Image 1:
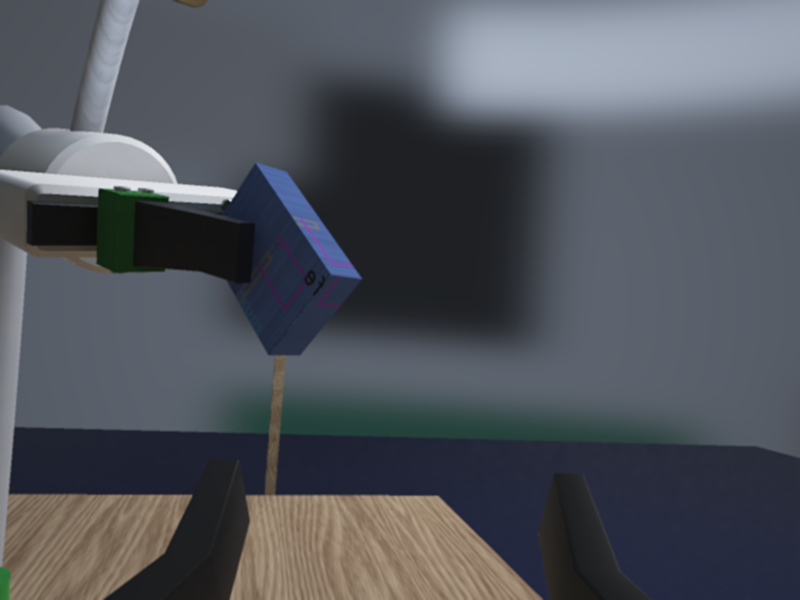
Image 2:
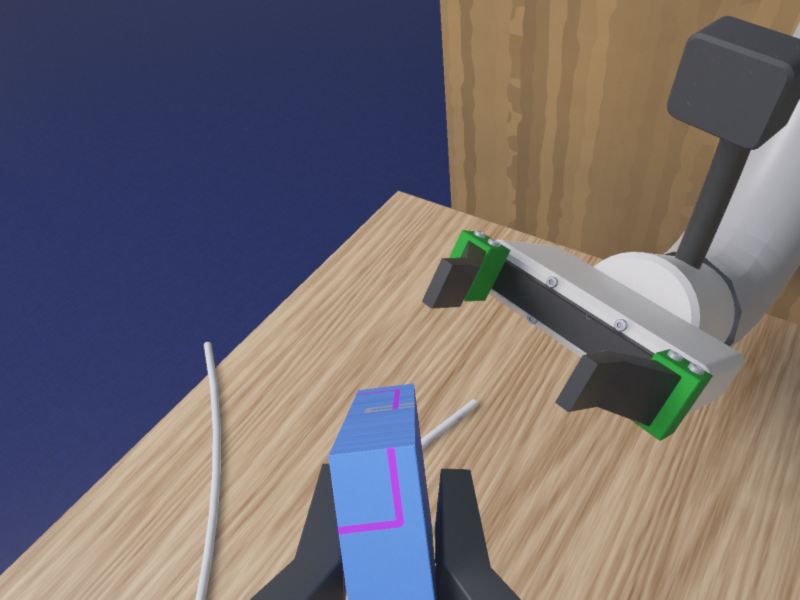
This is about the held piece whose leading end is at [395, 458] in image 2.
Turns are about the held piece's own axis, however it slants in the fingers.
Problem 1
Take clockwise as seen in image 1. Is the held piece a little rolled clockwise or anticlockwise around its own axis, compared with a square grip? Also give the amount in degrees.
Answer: Clockwise, 10 deg
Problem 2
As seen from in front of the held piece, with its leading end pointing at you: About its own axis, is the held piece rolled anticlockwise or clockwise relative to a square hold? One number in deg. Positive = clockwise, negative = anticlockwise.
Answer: 10
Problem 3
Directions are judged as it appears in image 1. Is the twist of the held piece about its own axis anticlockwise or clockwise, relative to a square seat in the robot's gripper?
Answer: Clockwise
